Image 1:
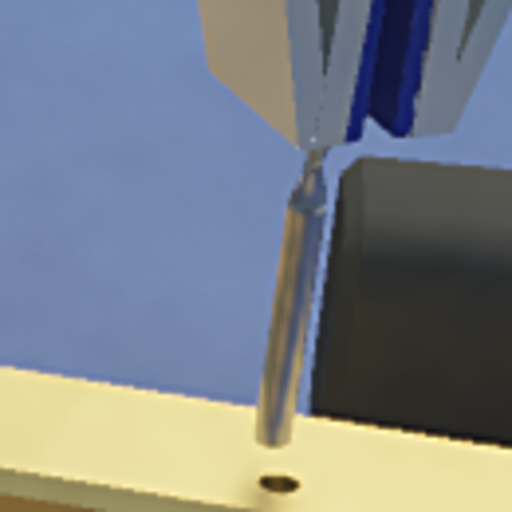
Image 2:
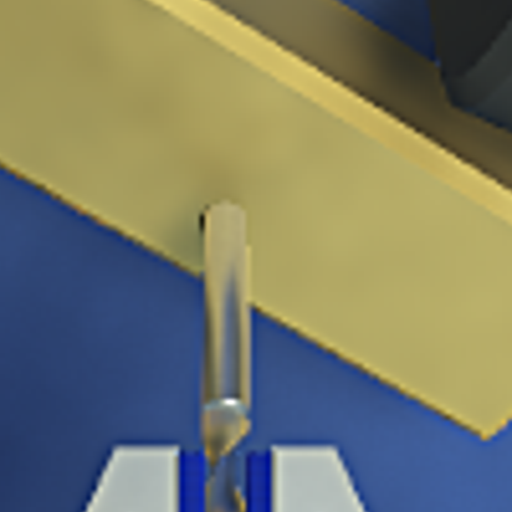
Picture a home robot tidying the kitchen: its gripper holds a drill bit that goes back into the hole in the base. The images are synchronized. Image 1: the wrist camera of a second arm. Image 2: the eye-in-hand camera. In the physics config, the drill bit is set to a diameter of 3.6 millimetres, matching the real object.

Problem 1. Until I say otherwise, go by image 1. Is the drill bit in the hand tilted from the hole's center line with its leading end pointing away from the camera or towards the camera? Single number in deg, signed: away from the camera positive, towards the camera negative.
1
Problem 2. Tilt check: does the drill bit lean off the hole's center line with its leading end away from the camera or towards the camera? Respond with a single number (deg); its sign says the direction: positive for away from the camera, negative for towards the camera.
1
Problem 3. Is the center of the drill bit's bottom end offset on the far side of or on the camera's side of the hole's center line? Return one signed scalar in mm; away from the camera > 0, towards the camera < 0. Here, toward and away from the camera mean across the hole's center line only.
2.6
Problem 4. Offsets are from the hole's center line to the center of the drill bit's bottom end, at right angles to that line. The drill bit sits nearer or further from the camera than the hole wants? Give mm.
Further, 2.6 mm.
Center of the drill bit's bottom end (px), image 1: (271, 441)
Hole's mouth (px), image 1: (279, 483)
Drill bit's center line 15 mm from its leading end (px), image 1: (294, 290)
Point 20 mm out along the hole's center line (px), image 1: (308, 279)
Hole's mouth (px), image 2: (222, 221)
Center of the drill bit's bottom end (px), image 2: (225, 216)
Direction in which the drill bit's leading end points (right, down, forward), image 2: [0.00, -0.62, 0.78]
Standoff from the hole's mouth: 2.8 mm
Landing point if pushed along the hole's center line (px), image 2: (225, 195)
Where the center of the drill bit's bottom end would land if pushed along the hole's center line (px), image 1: (267, 469)
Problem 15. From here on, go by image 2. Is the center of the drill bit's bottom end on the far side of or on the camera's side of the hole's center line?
Camera's side
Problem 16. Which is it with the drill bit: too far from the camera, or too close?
Too close to the camera, 2.9 mm.
